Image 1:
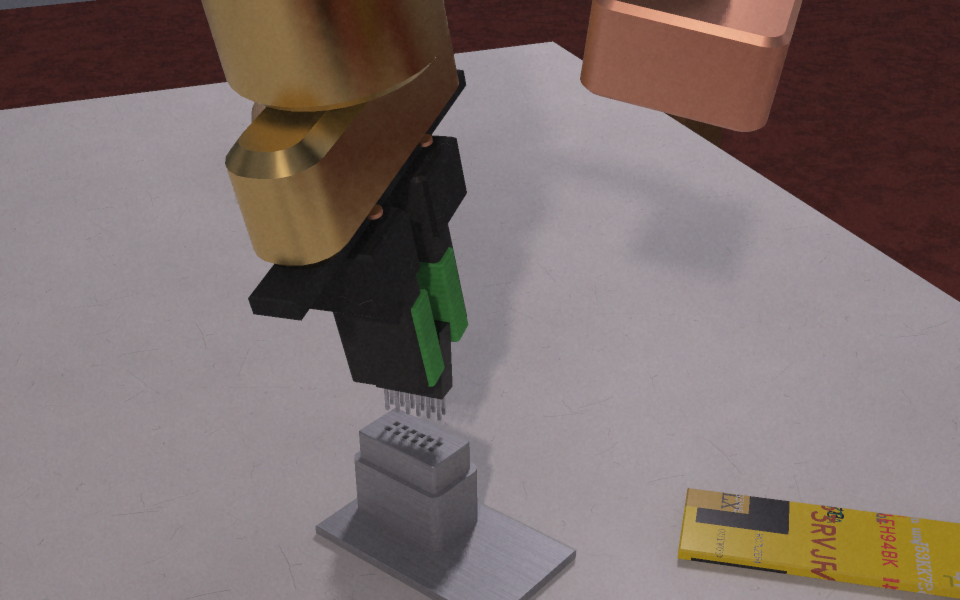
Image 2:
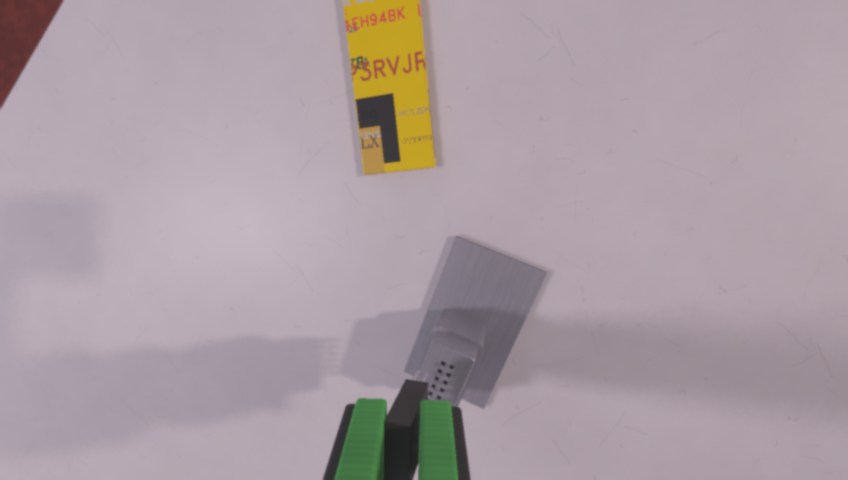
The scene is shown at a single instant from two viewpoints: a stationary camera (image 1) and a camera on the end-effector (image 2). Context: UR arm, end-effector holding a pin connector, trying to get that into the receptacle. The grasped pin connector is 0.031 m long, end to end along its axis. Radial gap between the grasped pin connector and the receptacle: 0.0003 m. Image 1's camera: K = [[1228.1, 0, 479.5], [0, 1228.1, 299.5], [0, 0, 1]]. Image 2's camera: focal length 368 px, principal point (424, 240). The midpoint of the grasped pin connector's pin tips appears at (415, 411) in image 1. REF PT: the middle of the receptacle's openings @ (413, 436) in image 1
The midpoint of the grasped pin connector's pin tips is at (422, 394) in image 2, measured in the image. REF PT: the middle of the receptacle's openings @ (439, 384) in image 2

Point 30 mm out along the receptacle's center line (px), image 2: (420, 439)
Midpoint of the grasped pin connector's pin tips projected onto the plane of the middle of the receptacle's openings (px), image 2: (425, 386)
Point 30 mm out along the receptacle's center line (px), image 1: (409, 351)
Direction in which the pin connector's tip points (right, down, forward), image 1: [0.03, 0.89, 0.46]
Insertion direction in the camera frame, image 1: [0.01, 0.88, 0.47]
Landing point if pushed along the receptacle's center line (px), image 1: (416, 426)
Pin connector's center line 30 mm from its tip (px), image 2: (397, 454)
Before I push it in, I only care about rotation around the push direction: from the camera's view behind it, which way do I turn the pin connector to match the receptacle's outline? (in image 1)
Clockwise
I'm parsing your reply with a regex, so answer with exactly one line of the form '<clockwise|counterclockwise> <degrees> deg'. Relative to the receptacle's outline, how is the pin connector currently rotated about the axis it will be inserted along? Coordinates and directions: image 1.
counterclockwise 18 deg
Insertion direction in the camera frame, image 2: [0.23, -0.17, 0.96]
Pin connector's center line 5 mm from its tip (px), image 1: (414, 397)
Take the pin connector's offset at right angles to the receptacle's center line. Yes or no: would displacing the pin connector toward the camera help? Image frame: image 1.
Yes
